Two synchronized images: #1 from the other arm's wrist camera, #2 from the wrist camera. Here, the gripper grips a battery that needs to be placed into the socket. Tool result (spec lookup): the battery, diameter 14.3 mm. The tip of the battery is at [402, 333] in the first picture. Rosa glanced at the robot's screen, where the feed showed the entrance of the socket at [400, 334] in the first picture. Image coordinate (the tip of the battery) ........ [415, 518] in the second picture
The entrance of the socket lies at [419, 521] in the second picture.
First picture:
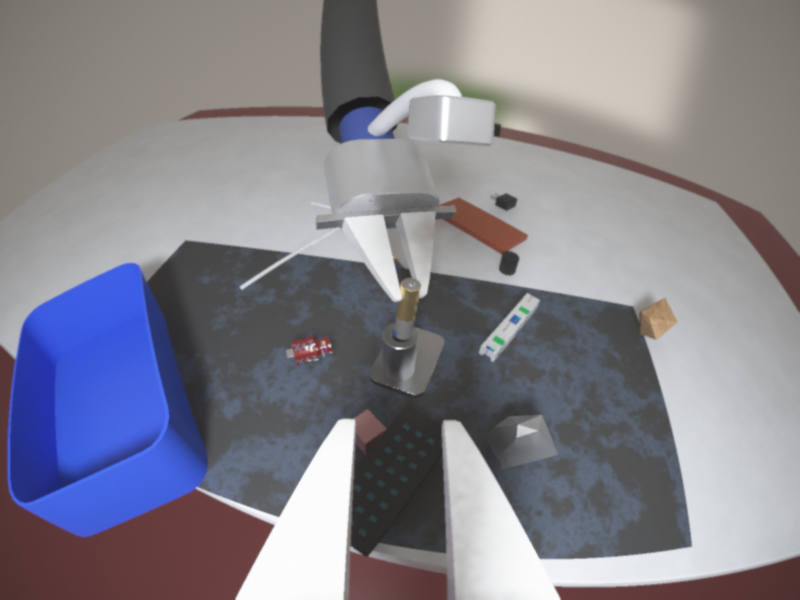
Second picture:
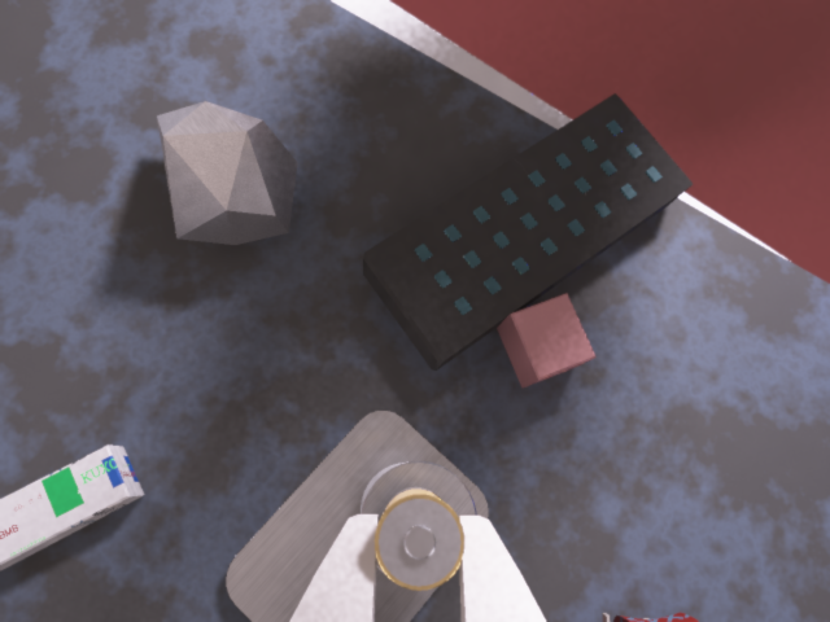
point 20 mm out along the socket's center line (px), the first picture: [401, 317]
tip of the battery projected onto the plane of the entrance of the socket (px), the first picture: [402, 335]

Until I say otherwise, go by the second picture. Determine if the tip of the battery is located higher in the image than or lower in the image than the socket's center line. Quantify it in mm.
1.0 mm higher

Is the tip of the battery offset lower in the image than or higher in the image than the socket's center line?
higher
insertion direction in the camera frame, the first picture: [-0.04, 0.73, 0.68]
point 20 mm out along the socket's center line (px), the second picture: [428, 529]
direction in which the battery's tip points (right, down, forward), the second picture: [-0.02, 0.26, 0.97]

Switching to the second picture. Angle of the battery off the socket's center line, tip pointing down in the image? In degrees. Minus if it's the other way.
0
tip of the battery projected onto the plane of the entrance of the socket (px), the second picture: [414, 517]
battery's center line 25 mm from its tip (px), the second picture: [417, 527]

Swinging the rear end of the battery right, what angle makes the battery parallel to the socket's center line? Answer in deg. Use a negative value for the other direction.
+4

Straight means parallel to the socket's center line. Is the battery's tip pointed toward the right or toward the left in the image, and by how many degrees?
Toward the right, 4°
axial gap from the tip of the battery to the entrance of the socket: 2.6 mm

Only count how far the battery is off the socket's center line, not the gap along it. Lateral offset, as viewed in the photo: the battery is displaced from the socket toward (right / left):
Left

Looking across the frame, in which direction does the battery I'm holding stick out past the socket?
To the left.

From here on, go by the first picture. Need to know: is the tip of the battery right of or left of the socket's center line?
right

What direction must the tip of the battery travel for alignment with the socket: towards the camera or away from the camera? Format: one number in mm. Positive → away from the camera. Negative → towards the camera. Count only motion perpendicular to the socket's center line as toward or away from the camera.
+0.4
